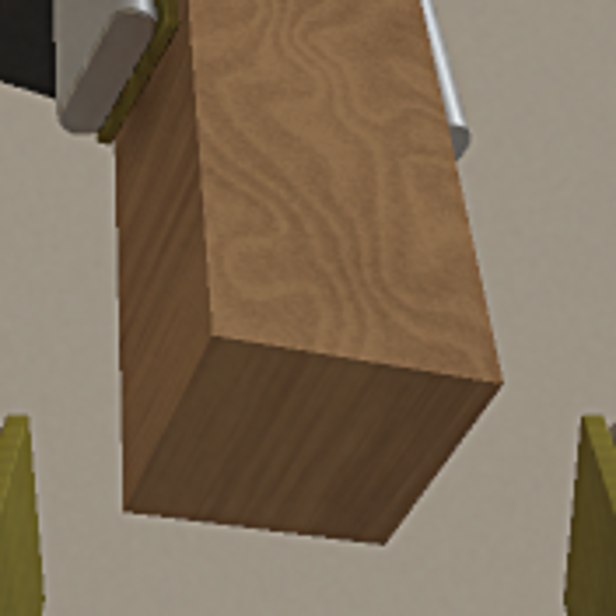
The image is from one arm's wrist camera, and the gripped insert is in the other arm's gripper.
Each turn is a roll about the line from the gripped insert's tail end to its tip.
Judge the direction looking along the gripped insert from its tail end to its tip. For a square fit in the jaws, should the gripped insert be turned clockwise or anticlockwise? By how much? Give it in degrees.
8.4° anticlockwise

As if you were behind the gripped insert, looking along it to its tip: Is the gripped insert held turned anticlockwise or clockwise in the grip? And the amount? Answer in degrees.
8.4° clockwise
